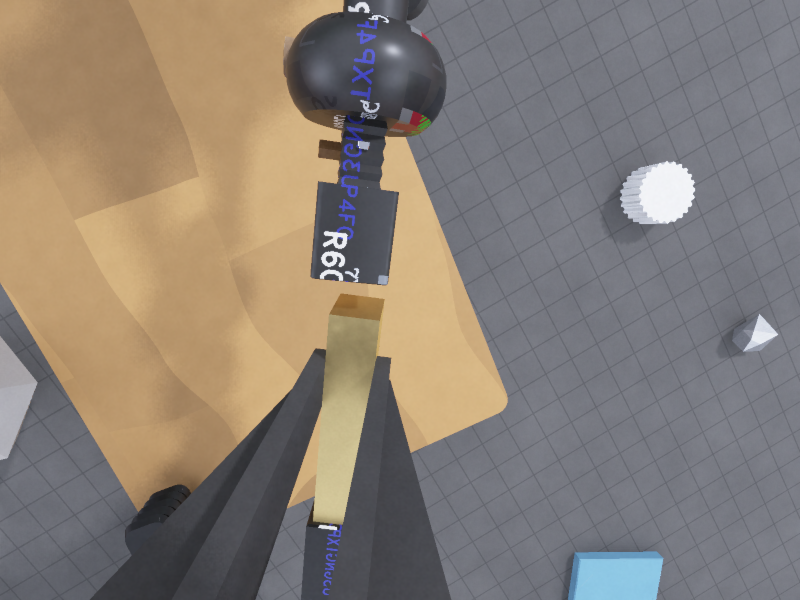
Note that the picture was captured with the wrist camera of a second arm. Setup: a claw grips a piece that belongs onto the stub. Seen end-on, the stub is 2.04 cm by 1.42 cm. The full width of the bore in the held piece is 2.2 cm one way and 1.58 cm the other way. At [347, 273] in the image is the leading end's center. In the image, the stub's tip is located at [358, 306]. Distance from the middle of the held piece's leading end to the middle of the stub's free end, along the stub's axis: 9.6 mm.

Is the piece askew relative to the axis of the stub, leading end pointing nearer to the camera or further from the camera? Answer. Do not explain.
nearer
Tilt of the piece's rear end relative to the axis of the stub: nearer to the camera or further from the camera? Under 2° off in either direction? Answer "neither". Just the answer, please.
further
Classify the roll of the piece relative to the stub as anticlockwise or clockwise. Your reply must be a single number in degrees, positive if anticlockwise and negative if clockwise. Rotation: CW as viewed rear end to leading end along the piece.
+10
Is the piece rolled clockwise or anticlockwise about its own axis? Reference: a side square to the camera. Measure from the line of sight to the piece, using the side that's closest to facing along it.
anticlockwise
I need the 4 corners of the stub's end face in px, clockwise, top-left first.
[340, 293], [384, 298], [379, 320], [328, 314]
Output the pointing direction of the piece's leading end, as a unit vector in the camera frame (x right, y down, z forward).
[-0.13, 0.97, 0.23]
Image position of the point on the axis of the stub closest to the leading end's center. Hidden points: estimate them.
[361, 275]
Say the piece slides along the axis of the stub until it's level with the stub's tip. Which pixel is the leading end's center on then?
[345, 304]
